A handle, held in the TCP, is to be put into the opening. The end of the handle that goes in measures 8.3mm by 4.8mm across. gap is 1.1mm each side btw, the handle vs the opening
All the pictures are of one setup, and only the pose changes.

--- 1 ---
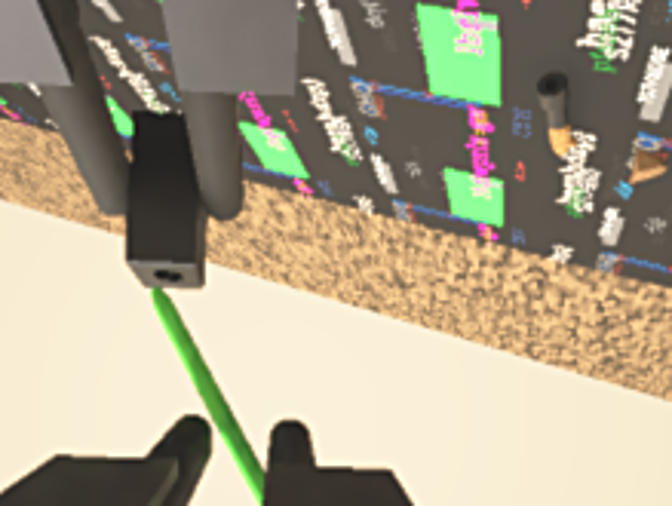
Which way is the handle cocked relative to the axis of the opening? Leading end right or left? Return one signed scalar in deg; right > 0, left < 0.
-27
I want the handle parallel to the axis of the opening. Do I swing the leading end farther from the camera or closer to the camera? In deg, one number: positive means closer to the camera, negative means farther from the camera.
21
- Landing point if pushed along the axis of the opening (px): (156, 278)
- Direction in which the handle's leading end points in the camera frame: [-0.47, -0.83, 0.29]

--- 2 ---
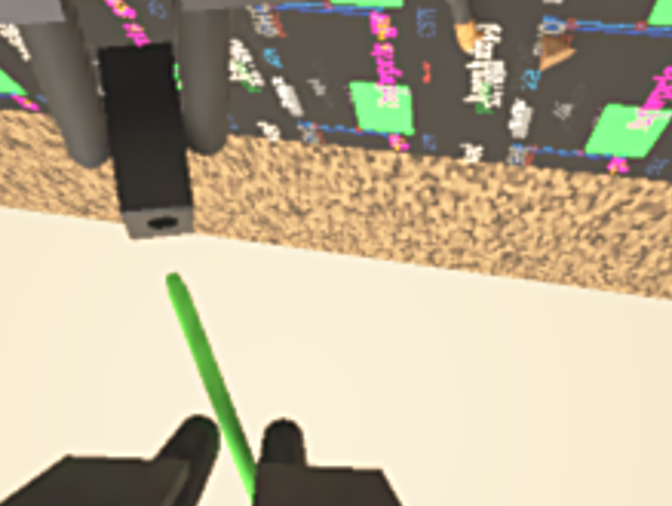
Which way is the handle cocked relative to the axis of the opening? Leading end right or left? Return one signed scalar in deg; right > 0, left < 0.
-14
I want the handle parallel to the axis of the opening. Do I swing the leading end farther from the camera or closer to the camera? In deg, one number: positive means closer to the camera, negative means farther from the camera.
-8
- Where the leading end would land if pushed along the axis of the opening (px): (162, 214)
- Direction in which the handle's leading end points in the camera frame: [-0.35, -0.92, -0.17]

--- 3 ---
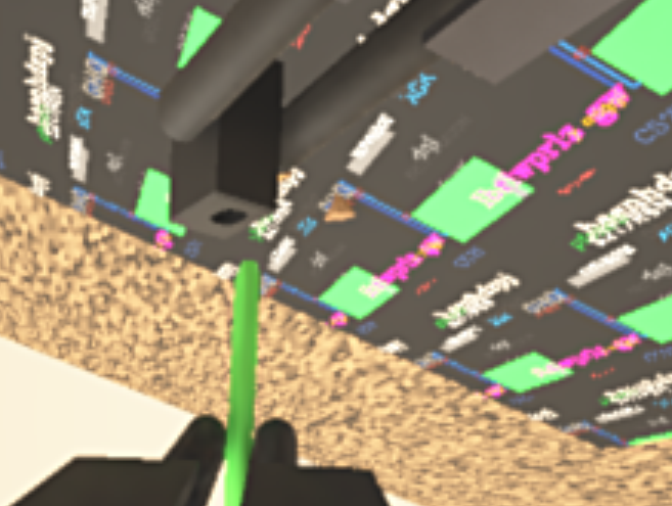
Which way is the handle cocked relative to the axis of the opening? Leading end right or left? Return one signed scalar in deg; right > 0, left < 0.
0
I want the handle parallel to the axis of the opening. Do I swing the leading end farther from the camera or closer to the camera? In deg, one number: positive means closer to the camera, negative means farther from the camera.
0
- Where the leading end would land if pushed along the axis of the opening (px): (250, 224)
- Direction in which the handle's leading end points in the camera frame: [0.04, -0.99, 0.11]

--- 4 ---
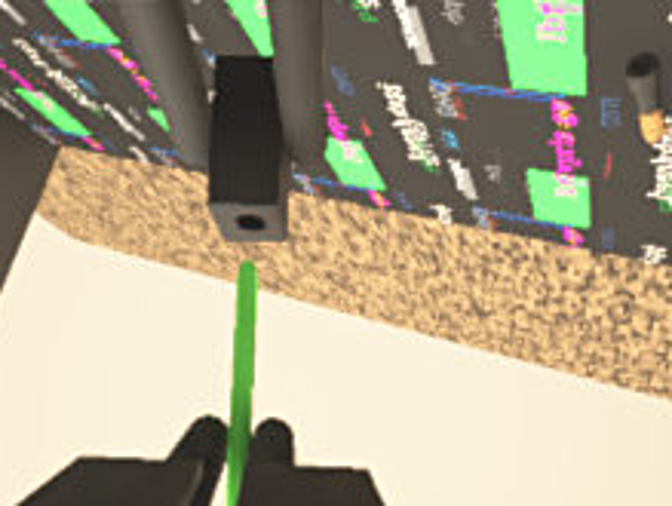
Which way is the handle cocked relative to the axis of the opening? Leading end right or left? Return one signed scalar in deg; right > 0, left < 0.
0
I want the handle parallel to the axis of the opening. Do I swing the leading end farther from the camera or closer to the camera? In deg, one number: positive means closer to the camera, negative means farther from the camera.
0
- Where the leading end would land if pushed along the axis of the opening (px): (250, 223)
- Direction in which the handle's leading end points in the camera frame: [0.04, -0.99, 0.11]

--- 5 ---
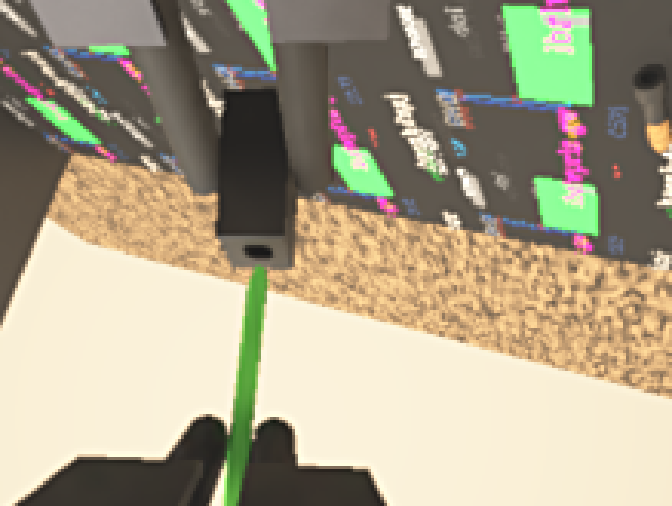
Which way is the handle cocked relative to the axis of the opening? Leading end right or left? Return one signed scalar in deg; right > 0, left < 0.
3
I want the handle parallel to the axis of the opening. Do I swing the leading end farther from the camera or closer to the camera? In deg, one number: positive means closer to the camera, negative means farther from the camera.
8
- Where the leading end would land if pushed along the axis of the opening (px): (259, 255)
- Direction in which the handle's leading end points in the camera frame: [0.09, -0.96, 0.26]

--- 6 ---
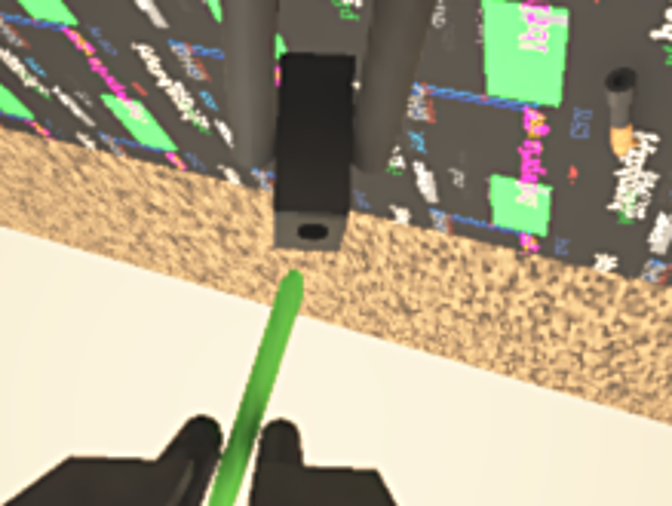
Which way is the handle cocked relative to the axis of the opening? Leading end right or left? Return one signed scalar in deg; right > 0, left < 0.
15
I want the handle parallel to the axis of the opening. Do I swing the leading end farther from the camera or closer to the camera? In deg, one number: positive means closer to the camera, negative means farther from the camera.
4
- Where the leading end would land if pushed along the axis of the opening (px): (298, 249)
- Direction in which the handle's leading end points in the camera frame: [0.30, -0.94, 0.16]

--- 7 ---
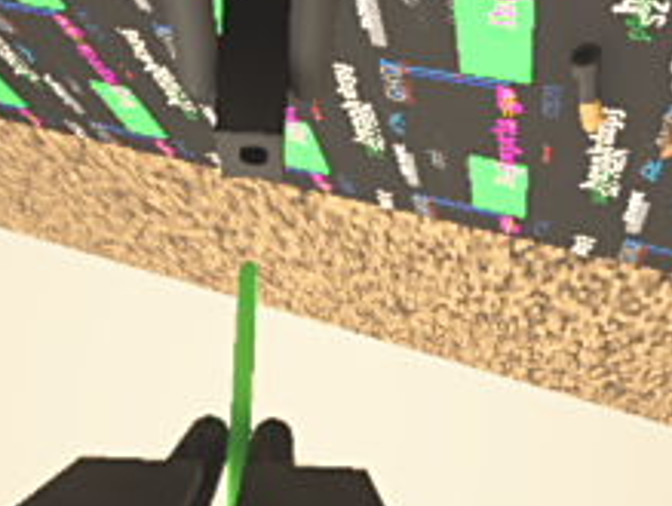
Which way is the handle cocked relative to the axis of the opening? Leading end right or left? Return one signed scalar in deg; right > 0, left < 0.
0
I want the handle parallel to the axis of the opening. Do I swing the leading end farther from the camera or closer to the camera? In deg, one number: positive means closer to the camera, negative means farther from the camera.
0
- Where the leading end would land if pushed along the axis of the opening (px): (254, 155)
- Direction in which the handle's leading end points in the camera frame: [0.04, -0.99, 0.11]

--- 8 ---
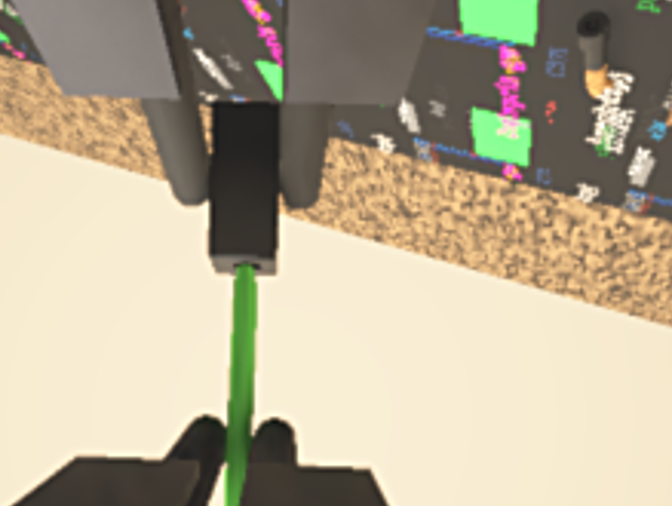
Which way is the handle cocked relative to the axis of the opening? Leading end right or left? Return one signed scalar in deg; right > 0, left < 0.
1
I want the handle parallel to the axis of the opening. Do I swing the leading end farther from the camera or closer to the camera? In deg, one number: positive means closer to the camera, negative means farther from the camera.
15
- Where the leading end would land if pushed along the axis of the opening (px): (246, 265)
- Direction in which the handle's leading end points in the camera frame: [0.03, -0.97, 0.24]
